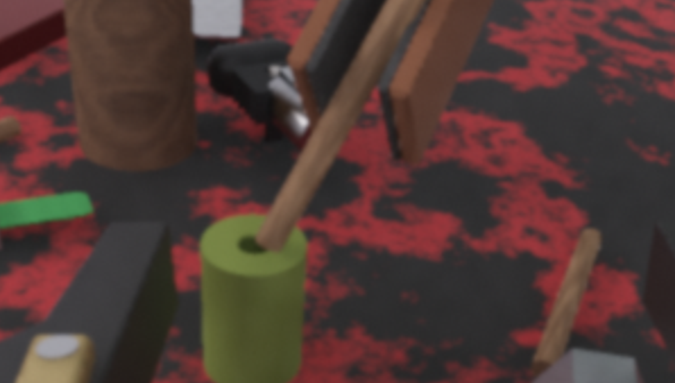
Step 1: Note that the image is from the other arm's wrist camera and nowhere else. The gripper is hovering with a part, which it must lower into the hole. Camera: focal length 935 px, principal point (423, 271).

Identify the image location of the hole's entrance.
(254, 243)

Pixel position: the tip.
(268, 243)

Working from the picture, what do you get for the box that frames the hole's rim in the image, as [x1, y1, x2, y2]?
[238, 234, 270, 253]

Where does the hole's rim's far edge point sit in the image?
(254, 234)

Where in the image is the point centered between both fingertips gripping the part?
(354, 117)

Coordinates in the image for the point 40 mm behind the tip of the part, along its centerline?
(387, 33)

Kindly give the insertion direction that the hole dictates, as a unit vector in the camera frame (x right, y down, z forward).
[-0.12, 0.80, 0.59]

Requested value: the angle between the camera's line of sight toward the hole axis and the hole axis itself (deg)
54°

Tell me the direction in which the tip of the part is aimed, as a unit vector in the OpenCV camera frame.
[-0.51, 0.77, 0.37]

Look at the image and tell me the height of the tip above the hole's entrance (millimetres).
1.4 mm

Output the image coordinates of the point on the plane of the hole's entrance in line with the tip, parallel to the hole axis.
(268, 250)

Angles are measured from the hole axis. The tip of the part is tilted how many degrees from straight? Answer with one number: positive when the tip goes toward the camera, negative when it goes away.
+7°

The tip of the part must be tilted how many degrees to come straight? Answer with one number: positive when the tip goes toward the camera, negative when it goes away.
-7°

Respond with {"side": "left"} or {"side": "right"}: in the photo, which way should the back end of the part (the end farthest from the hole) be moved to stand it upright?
{"side": "left"}

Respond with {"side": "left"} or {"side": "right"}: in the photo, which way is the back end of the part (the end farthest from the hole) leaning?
{"side": "right"}

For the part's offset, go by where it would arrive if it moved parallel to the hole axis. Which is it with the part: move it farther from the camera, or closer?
Move it farther from the camera, 1.7 mm.

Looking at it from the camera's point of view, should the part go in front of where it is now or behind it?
behind
